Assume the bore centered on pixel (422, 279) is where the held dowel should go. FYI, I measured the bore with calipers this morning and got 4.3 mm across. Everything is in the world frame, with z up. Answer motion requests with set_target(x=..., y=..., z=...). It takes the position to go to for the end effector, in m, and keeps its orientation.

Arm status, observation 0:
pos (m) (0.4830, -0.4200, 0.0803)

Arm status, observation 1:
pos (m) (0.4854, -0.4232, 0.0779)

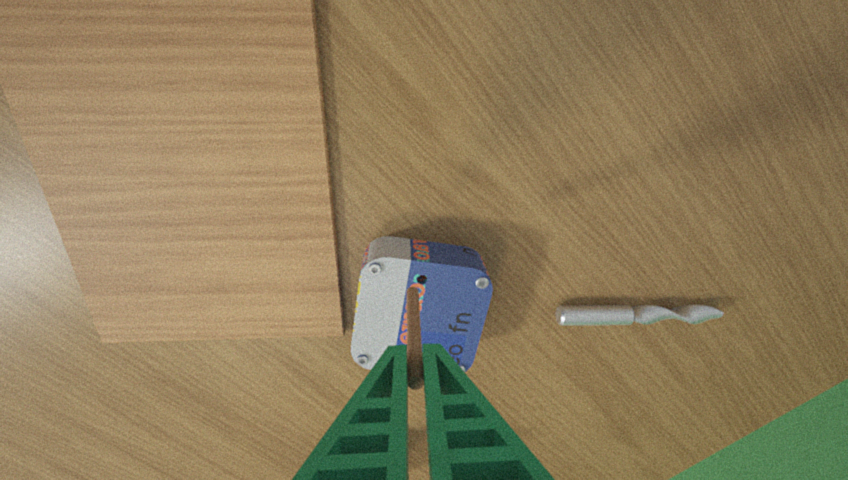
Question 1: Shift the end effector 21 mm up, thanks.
set_target(x=0.4854, y=-0.4232, z=0.0989)

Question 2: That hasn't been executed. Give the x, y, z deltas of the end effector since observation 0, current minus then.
(0.0024, -0.0032, -0.0024)
